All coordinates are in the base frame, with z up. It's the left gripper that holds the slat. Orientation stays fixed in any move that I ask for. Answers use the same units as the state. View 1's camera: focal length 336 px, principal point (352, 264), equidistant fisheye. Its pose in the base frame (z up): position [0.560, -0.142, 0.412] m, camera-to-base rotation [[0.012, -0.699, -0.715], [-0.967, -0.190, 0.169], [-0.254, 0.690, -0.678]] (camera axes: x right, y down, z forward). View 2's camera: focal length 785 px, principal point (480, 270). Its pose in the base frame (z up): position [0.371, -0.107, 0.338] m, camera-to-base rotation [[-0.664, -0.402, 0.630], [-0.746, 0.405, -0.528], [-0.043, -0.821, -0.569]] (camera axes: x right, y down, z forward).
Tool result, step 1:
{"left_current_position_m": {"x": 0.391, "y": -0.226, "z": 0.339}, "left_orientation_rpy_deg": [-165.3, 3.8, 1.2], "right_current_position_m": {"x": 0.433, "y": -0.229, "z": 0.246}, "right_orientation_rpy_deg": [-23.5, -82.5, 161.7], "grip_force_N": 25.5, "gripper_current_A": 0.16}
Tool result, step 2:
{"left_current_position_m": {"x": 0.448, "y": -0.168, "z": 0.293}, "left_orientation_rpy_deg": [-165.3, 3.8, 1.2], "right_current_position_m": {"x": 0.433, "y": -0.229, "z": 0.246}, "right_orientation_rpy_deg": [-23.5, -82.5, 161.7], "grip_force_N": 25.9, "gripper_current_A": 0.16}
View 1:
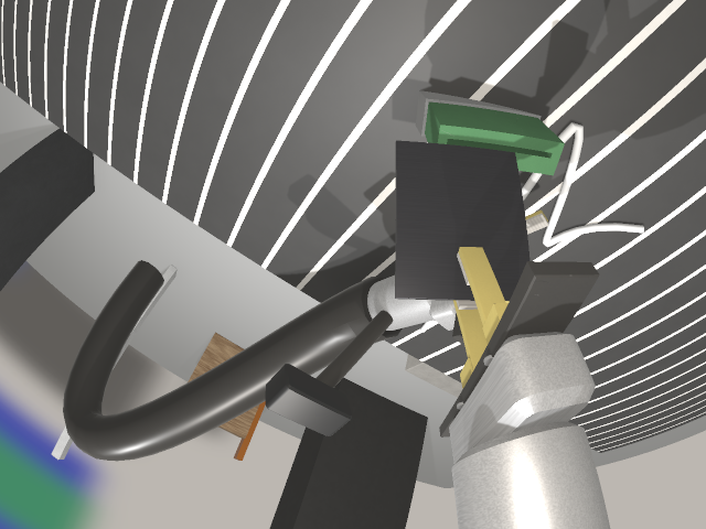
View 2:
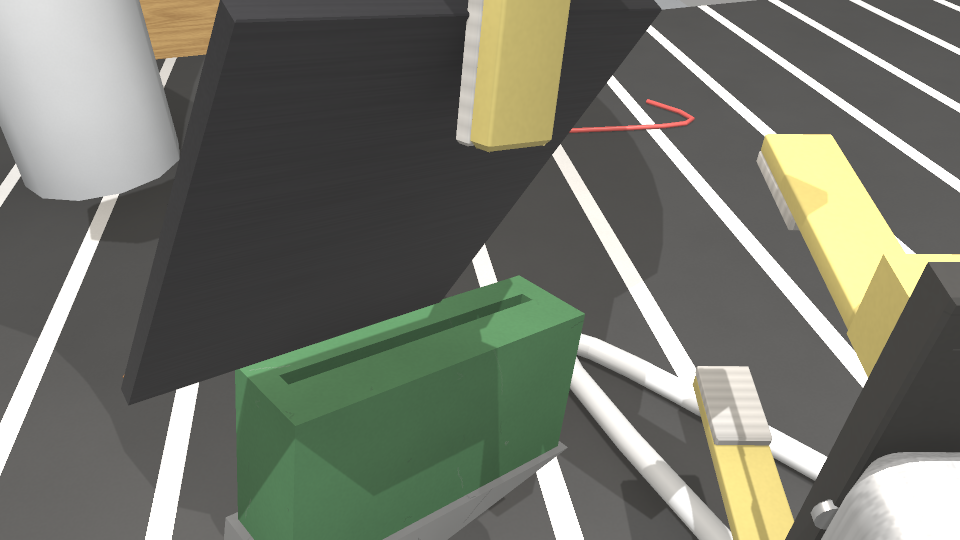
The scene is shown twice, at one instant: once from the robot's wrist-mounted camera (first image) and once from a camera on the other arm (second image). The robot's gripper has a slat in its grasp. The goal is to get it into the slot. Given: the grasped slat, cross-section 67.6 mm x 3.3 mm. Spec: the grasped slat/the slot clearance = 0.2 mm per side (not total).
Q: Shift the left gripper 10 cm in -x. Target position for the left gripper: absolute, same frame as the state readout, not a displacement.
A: {"x": 0.348, "y": -0.168, "z": 0.293}

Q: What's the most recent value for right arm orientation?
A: [-23.5, -82.5, 161.7]
